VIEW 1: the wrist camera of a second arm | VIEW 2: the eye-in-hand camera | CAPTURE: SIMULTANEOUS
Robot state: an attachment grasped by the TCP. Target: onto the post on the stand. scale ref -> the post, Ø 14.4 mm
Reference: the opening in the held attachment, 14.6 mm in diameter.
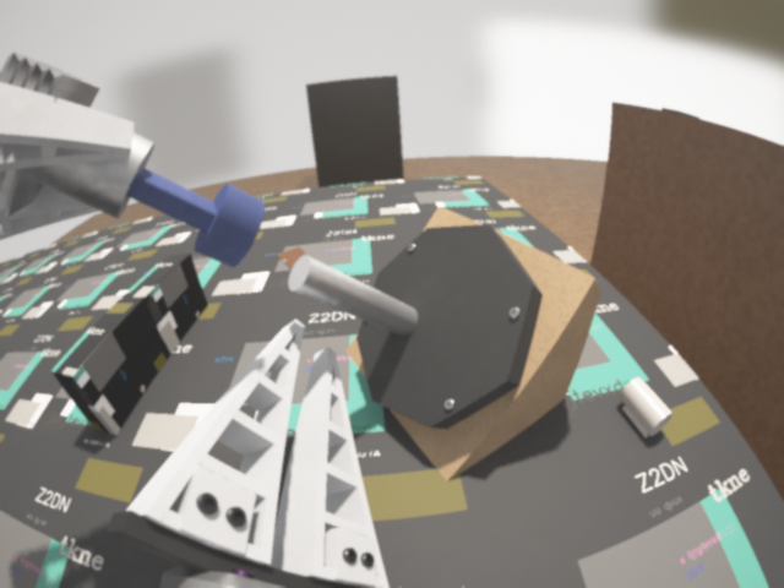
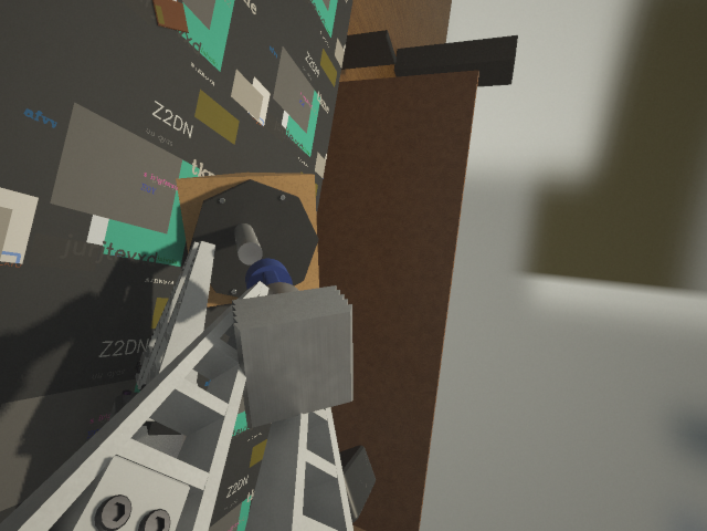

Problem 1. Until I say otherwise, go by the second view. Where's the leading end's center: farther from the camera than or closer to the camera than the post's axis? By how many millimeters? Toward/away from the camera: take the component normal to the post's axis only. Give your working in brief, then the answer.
The second view: leading end at (267, 278), post at (250, 253)
The first view: leading end at (246, 234), post at (299, 272)
Let g be the gap along the axis, d the offset away from the second view's camera, and s the offset to the right in the second view
s ≈ 4.4 mm
In the second view it looks 15.3 mm out along the axis: 0.28 g + 0.96 d - 0.04 s = 15.3
In the first view it looks 20.7 mm out along the axis: 0.9 g - 0.43 d - 0.01 s = 20.7
Solving: g = 27.0 mm, d = 8.2 mm
Answer: Farther, 8.2 mm

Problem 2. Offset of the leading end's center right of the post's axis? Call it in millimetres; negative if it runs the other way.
+4.4
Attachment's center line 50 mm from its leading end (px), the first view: (106, 166)
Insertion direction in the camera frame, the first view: [0.69, 0.34, 0.64]
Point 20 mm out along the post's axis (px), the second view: (253, 263)
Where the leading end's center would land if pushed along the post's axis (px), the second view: (261, 263)
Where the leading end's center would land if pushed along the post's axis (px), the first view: (313, 266)
